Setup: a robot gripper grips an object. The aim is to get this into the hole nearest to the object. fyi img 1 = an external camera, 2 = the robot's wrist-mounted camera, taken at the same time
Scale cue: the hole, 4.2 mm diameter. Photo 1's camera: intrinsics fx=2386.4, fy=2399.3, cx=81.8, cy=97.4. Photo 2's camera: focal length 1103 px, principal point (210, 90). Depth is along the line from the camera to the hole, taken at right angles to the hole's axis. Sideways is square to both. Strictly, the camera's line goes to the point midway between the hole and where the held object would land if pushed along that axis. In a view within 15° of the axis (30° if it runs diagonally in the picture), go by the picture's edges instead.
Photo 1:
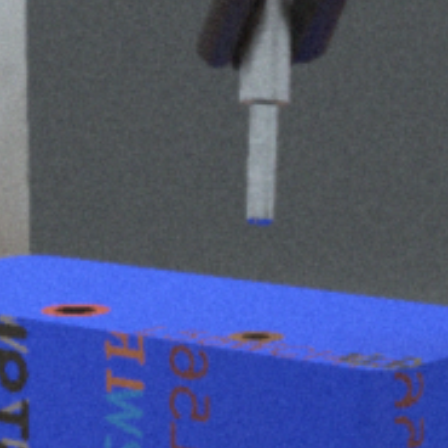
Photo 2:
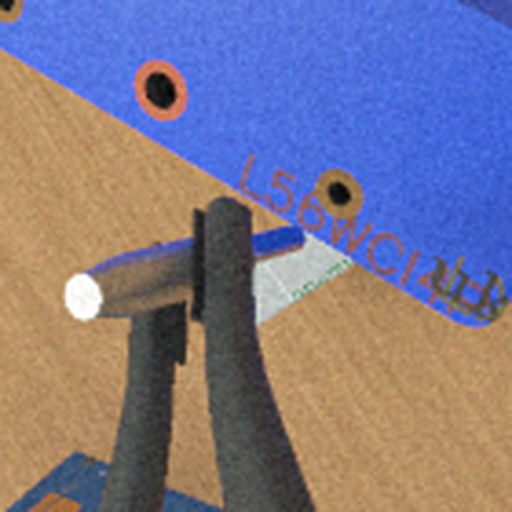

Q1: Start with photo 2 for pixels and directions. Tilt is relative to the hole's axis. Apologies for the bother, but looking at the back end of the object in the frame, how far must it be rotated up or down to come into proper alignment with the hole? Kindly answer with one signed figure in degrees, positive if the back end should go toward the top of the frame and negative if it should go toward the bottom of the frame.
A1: -11°

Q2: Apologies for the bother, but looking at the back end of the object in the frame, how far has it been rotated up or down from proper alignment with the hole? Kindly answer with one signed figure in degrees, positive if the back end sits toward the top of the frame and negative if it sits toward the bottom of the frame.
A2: +11°

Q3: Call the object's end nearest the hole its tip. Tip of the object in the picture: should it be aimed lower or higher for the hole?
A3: higher

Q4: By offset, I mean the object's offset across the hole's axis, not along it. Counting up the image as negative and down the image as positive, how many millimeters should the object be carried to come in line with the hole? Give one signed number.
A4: -1 mm

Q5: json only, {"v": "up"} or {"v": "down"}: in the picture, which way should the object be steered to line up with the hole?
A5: {"v": "up"}

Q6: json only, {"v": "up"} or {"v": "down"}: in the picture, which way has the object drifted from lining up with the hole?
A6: {"v": "down"}

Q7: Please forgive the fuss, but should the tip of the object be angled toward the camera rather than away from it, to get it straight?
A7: Yes

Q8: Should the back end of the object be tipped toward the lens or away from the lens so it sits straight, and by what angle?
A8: Away from the lens, 9°

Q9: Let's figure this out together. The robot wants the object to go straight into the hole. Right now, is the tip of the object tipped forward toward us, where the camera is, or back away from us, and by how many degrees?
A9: Back away from us, 9 degrees.
